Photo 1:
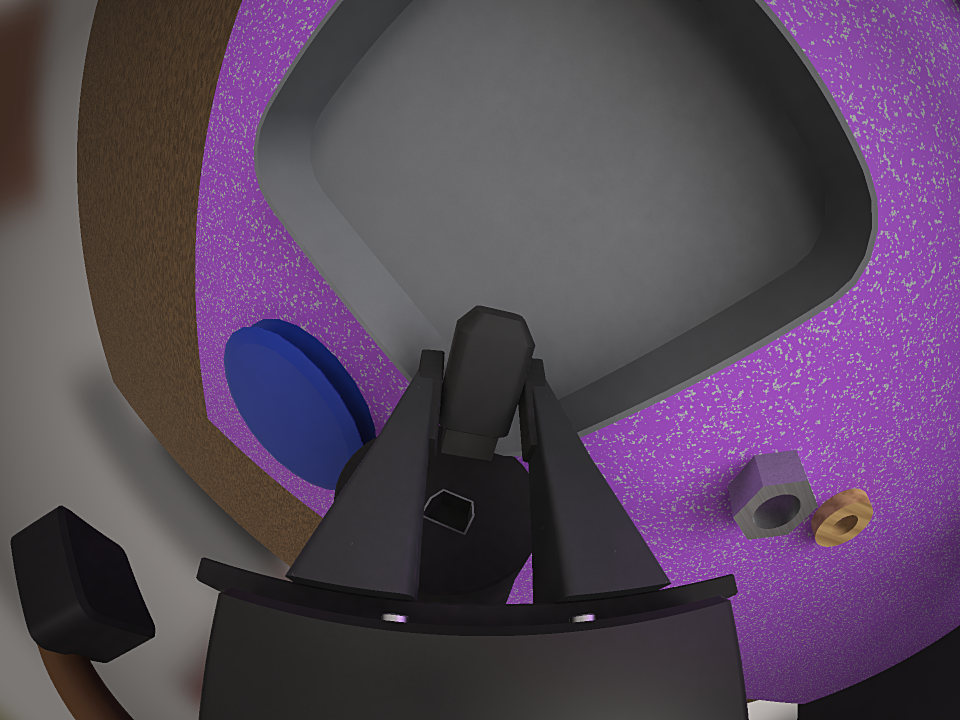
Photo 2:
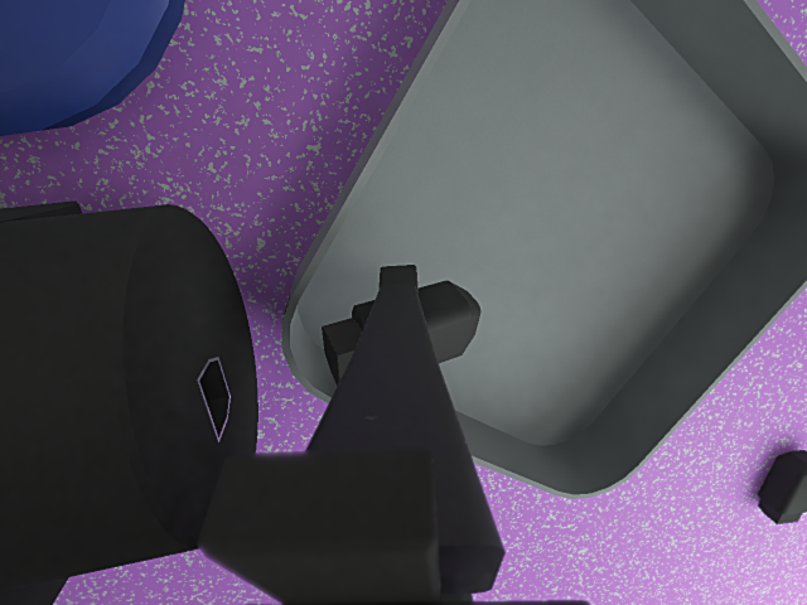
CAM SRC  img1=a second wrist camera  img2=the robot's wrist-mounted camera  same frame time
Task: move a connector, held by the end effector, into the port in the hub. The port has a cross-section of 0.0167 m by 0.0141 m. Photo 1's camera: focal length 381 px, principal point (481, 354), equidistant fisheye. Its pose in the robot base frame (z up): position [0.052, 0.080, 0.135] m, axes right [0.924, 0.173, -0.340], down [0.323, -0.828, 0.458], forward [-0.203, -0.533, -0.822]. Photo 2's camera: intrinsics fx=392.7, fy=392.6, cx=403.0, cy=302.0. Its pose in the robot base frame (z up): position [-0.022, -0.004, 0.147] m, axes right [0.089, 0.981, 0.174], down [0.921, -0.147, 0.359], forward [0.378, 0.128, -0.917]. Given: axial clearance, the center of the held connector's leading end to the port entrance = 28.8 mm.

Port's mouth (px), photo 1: (450, 509)
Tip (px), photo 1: (465, 446)
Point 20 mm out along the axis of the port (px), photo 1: (457, 477)
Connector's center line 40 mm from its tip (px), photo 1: (495, 332)
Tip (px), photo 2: (330, 357)
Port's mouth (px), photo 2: (216, 393)
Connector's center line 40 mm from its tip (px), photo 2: (453, 318)
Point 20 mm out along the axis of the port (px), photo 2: (297, 379)
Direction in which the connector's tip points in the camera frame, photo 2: [-0.90, 0.25, -0.36]
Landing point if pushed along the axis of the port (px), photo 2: (222, 375)
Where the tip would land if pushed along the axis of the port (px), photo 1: (454, 495)

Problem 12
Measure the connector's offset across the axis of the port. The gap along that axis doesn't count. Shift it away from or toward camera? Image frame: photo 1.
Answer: Toward

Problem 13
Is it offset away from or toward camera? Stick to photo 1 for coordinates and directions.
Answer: Away

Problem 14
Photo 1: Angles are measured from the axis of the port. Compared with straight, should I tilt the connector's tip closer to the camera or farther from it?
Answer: Farther from the camera.

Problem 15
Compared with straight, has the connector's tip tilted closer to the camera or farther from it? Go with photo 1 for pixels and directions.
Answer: Closer to the camera.

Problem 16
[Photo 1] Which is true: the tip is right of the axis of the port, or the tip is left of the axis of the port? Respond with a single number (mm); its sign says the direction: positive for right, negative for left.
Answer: 0.5

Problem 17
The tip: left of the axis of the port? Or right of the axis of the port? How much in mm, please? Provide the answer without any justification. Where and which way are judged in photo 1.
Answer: Right, 0.5 mm

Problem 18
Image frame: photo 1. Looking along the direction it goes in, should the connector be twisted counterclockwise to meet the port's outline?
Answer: No.

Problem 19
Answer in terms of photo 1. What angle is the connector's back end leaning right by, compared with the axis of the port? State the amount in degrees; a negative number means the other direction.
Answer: 2.3

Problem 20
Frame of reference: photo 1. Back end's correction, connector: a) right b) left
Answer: b
